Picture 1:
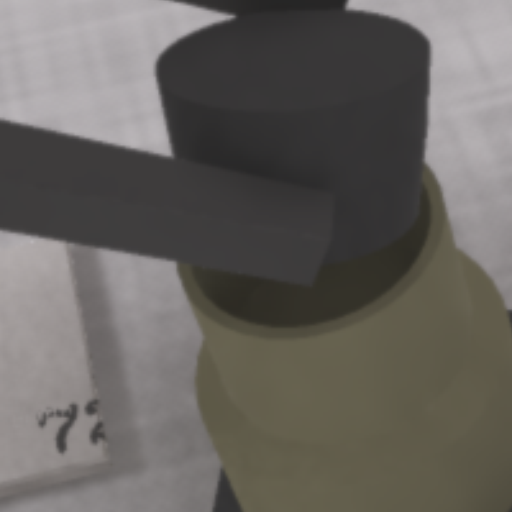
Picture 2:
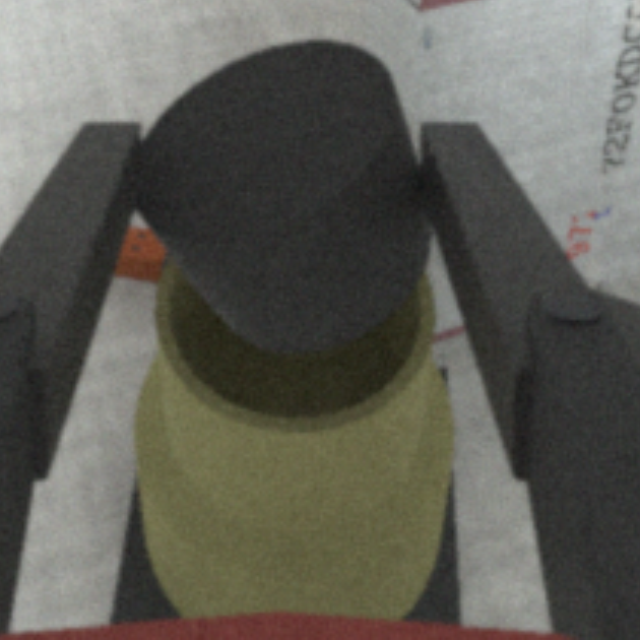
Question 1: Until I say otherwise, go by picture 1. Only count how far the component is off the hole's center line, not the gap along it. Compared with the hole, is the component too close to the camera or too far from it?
Too close

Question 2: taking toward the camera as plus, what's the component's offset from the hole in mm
+4.0 mm

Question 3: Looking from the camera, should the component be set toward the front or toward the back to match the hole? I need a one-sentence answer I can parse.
It should be set toward the back.

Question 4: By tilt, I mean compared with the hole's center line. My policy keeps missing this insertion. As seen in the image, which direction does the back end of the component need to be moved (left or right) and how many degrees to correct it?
Left, 12.5 degrees

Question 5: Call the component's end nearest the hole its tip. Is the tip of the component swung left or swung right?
It's swung left.

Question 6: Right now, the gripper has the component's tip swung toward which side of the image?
Left

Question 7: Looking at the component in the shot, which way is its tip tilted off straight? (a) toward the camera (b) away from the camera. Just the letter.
a

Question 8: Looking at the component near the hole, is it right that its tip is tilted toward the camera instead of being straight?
Yes

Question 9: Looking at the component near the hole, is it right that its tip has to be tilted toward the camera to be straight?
No
